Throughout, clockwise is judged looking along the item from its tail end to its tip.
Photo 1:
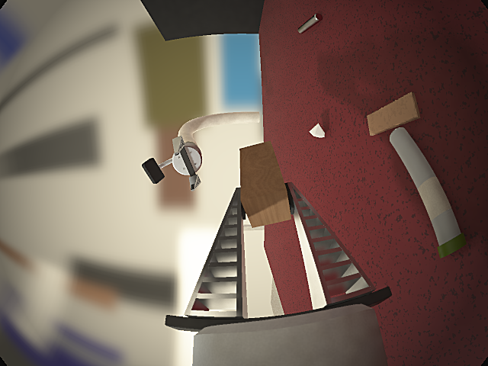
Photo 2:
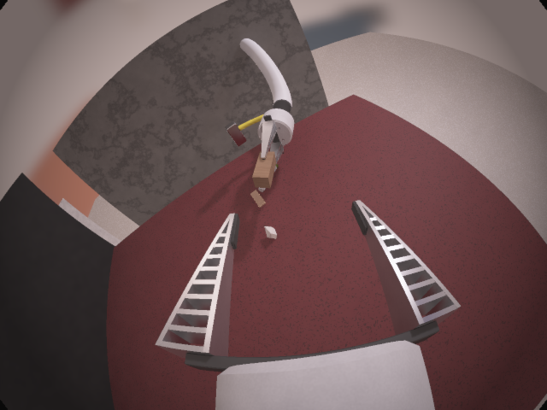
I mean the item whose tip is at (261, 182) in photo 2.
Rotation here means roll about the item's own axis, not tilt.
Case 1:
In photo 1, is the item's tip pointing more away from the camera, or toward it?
Away
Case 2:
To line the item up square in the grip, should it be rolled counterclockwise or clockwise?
Clockwise
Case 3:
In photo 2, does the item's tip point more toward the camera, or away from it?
Toward
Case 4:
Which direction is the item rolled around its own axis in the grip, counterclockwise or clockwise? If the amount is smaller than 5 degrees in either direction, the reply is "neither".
Counterclockwise
